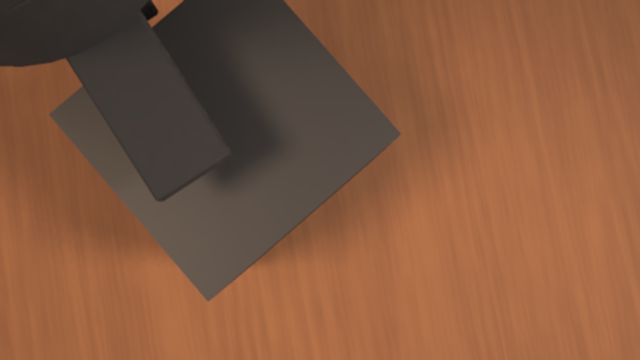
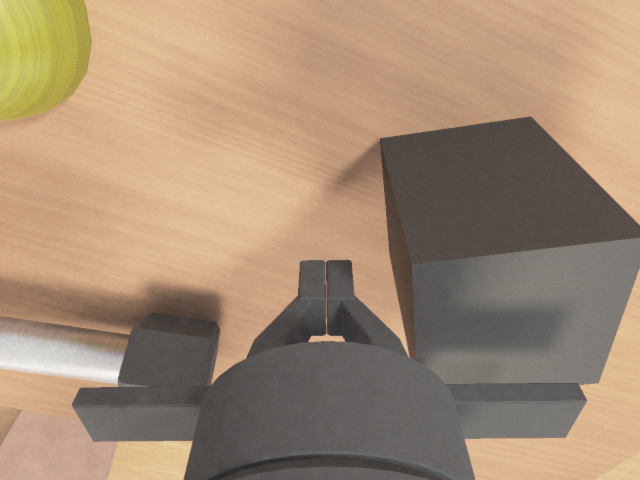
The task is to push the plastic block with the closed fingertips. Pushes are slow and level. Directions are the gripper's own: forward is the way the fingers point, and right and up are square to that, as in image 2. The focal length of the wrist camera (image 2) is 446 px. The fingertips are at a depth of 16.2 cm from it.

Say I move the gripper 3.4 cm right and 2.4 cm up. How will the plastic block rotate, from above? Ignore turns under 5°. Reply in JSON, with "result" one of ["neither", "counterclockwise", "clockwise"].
{"result": "clockwise"}

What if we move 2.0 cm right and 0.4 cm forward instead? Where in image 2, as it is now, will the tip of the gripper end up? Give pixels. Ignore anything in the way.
[380, 271]

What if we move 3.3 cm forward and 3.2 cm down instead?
[325, 282]

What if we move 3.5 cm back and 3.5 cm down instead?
[327, 421]

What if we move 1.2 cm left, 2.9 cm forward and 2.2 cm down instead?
[297, 271]

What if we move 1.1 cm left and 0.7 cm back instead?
[293, 292]

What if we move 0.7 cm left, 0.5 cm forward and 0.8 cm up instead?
[307, 253]

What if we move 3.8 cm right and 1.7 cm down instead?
[426, 311]
